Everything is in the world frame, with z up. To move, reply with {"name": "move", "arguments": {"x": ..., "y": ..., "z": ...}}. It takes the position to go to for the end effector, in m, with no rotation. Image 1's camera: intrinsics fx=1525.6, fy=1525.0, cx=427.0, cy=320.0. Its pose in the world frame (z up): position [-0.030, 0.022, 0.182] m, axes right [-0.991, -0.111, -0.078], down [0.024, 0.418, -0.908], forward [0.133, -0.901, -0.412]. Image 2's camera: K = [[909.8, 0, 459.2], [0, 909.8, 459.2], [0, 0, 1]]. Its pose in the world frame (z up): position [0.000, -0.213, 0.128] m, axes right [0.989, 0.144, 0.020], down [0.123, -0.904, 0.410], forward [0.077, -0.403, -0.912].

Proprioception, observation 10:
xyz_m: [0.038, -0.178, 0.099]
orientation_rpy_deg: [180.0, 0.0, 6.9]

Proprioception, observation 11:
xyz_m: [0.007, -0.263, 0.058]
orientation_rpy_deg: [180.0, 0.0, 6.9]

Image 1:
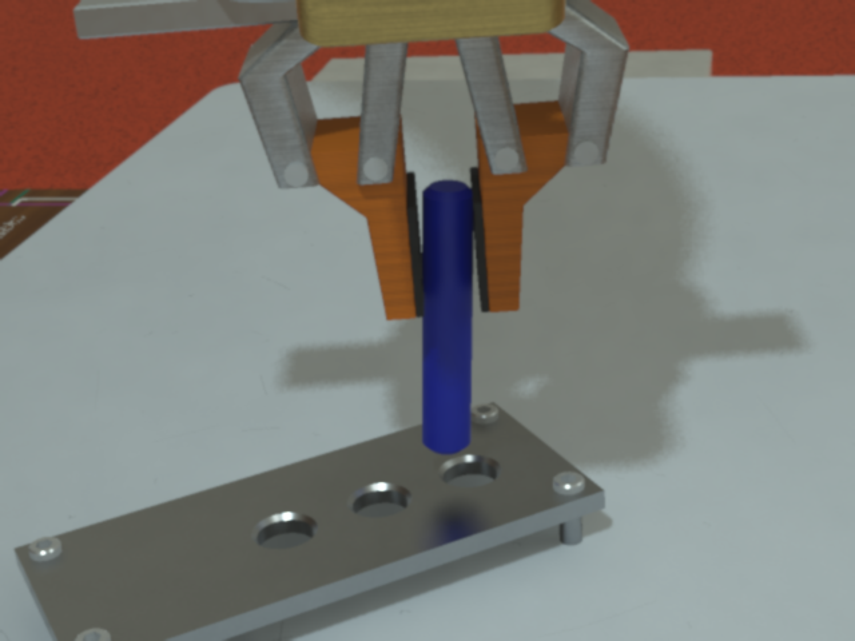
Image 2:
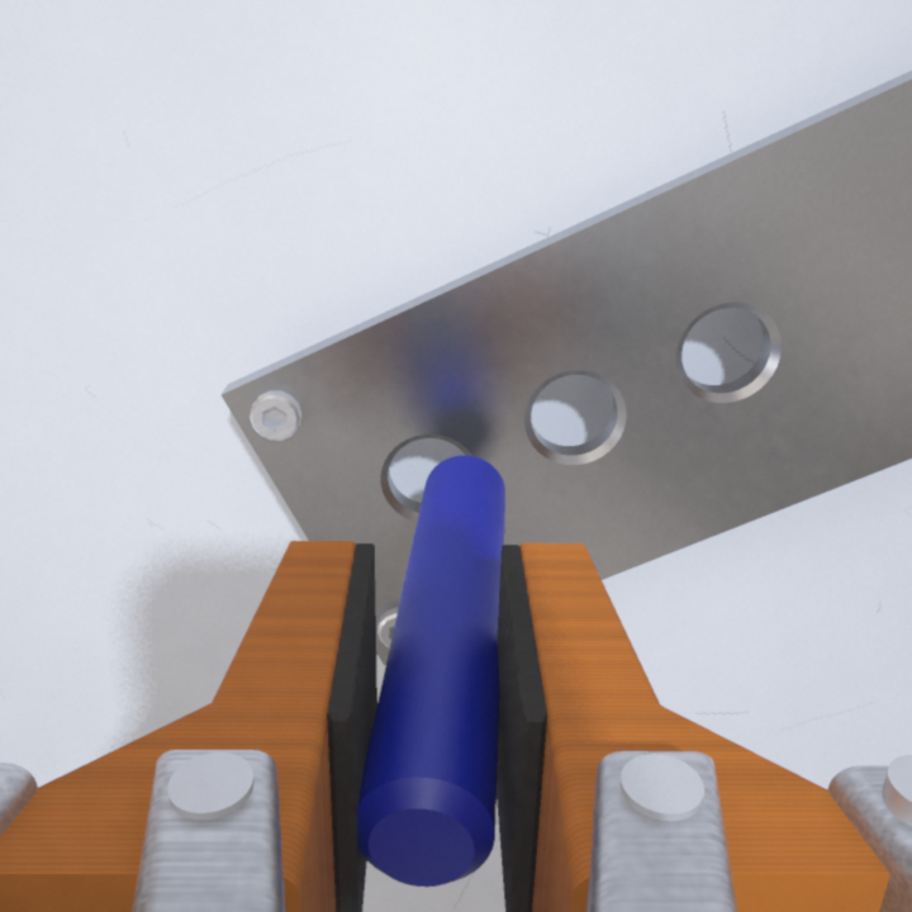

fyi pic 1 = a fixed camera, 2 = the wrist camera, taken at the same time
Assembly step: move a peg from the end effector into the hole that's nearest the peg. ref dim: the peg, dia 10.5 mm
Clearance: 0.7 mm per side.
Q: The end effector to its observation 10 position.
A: {"name": "move", "arguments": {"x": 0.038, "y": -0.178, "z": 0.099}}
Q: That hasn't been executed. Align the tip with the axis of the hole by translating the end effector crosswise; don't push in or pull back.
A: {"name": "move", "arguments": {"x": 0.003, "y": -0.266, "z": 0.058}}
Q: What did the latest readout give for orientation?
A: [180.0, 0.0, 6.9]
